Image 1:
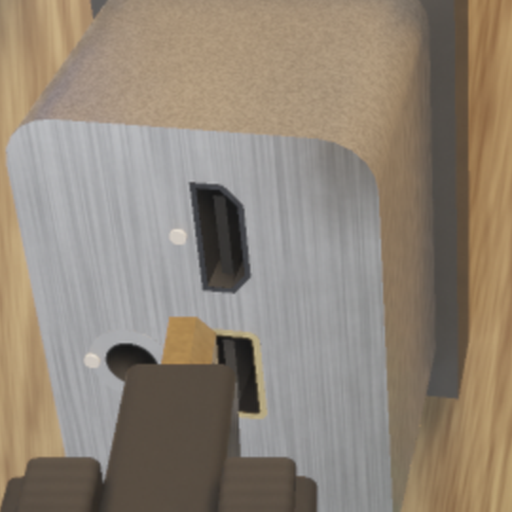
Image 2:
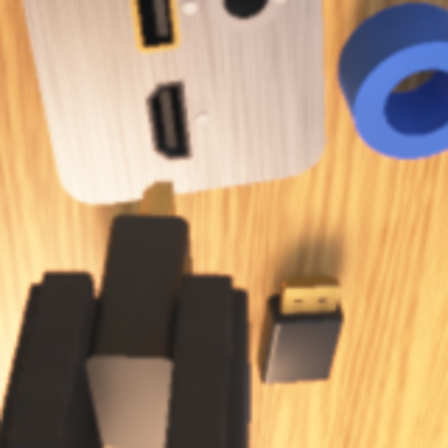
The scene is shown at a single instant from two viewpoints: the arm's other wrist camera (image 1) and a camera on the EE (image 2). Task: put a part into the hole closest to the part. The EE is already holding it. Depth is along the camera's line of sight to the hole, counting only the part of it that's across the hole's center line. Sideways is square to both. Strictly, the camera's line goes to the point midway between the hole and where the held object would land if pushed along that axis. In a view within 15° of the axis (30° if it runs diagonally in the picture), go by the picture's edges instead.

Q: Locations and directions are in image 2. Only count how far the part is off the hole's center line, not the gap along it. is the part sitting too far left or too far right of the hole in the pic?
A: too far left

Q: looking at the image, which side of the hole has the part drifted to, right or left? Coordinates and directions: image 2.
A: left

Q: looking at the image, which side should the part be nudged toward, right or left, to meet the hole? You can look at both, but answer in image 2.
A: right

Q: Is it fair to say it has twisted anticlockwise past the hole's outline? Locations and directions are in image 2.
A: No

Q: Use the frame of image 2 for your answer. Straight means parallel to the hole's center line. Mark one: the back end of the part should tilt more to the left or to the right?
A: right

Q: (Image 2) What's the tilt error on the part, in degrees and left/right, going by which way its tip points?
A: 11° right
